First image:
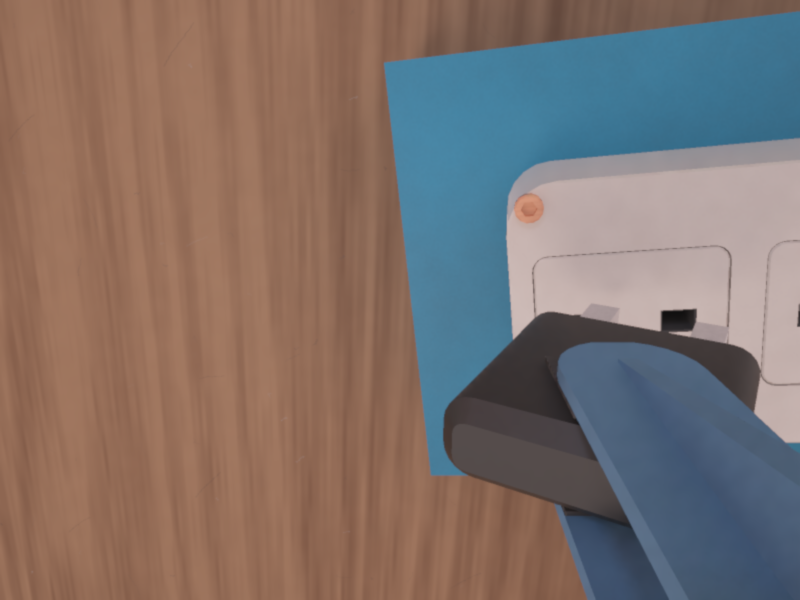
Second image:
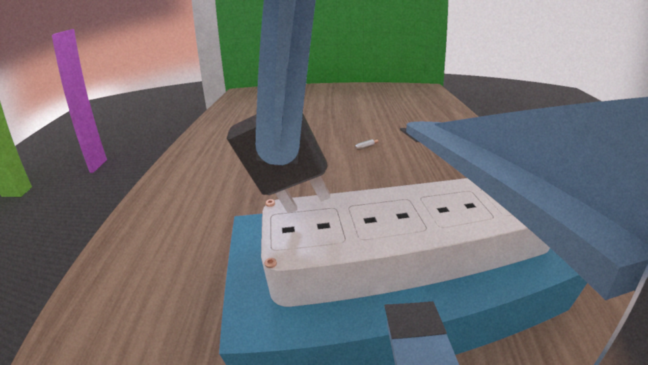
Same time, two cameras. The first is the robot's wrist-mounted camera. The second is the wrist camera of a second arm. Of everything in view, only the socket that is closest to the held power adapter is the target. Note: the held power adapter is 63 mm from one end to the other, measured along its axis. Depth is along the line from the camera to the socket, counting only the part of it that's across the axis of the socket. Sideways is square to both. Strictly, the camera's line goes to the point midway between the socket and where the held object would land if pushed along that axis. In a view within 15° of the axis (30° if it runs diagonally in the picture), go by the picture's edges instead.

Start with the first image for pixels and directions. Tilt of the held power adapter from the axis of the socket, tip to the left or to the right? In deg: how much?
Right, 19 degrees
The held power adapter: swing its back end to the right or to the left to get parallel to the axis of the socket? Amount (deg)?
Right, 19 degrees
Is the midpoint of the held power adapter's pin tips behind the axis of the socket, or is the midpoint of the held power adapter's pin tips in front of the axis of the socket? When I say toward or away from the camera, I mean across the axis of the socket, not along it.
In front
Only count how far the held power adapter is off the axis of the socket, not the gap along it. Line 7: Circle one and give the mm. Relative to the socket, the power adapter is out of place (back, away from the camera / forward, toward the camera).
Forward, toward the camera, 3.4 mm
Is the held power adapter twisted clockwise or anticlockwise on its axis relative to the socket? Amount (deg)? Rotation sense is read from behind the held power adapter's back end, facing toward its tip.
Clockwise, 6 degrees
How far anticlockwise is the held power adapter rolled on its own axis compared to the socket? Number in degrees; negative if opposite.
-6
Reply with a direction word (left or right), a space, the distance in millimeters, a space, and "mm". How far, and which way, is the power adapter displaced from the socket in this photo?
right 5.2 mm
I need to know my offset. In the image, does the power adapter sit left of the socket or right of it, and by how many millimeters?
Right of it, 5.2 mm
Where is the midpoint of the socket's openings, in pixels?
(629, 323)
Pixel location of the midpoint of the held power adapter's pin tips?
(656, 322)
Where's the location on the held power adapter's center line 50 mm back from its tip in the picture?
(594, 433)
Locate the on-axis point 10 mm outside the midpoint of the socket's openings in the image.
(637, 339)
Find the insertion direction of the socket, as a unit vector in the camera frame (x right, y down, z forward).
[0.15, -0.33, 0.93]
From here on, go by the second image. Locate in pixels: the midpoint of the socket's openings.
(306, 227)
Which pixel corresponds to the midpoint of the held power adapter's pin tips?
(309, 204)
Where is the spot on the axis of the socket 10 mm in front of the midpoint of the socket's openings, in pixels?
(304, 215)
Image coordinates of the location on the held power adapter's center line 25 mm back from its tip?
(290, 172)
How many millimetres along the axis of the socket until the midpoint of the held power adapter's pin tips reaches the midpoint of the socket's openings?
13.6 mm
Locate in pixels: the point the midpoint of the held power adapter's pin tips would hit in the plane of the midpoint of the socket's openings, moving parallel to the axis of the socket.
(310, 222)
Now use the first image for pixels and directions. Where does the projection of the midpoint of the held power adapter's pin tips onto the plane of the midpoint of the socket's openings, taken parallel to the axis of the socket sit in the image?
(644, 301)
